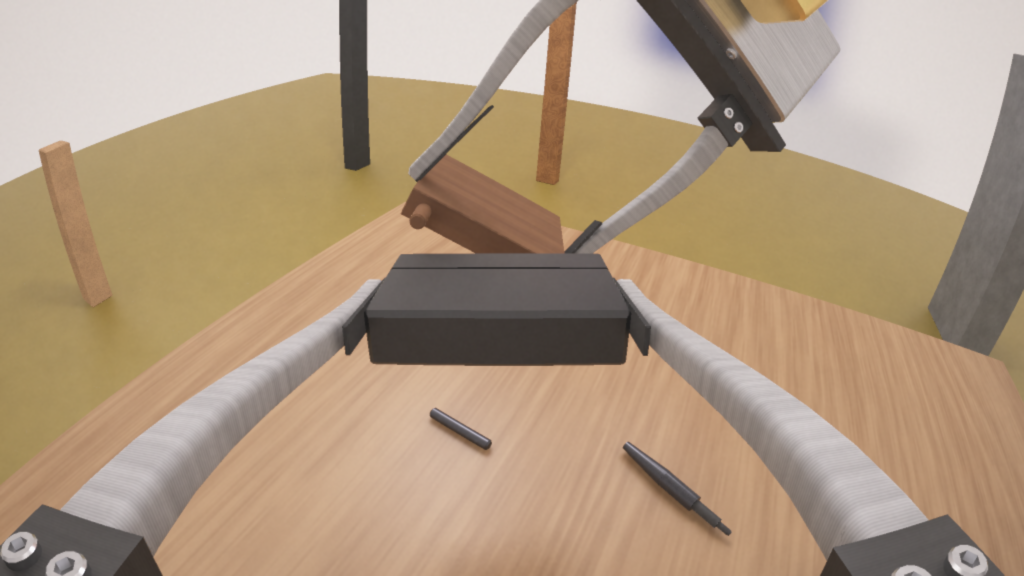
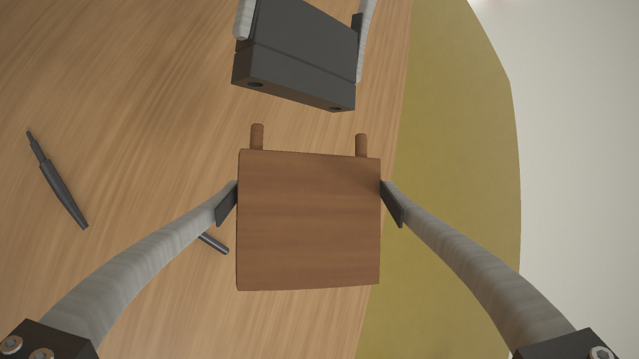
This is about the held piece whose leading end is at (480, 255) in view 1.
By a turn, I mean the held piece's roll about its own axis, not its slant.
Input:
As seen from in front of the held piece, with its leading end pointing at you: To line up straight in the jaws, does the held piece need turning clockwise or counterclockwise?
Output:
Clockwise
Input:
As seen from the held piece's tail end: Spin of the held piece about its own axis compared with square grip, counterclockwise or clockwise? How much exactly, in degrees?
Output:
Clockwise, 17°
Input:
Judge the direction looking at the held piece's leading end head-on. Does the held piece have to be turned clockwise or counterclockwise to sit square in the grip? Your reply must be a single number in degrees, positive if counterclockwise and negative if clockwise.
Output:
-17
